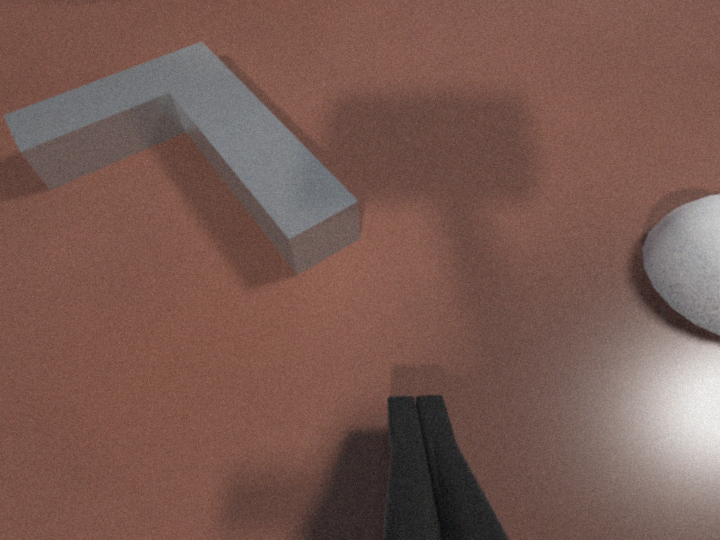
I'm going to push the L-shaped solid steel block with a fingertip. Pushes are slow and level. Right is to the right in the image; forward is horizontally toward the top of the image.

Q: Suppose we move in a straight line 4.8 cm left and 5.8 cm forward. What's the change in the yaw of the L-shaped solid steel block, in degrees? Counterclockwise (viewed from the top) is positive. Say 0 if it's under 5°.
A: 0
